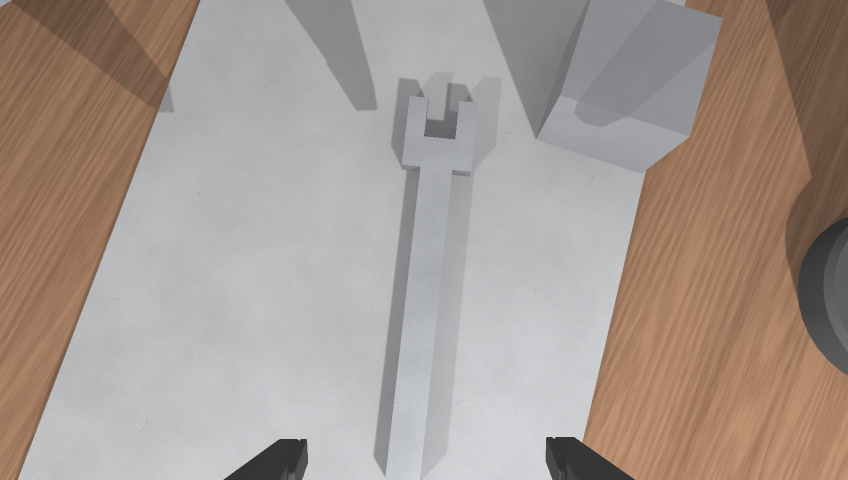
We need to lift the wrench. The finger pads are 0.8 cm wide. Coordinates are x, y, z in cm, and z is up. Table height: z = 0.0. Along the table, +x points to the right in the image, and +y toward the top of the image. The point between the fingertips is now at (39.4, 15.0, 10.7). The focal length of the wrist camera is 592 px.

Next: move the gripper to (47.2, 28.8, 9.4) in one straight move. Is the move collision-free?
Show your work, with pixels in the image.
Path of the gripper's tip: (426, 449) to (638, 49)
Height above the table: 10.7 cm to 9.4 cm
Nothing is in the way.
Answer: Yes.

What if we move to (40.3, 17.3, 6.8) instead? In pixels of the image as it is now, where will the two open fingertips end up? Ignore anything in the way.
(354, 367) and (547, 366)

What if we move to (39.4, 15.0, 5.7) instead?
(332, 427) and (520, 425)

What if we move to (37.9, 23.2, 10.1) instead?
(276, 194) and (491, 193)

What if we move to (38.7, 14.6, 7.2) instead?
(307, 443) and (507, 441)

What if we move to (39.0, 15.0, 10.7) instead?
(296, 450) and (533, 448)

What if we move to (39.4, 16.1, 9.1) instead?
(317, 408) and (535, 406)

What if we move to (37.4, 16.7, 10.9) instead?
(243, 393) and (480, 391)

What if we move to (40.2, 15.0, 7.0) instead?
(348, 432) and (547, 430)
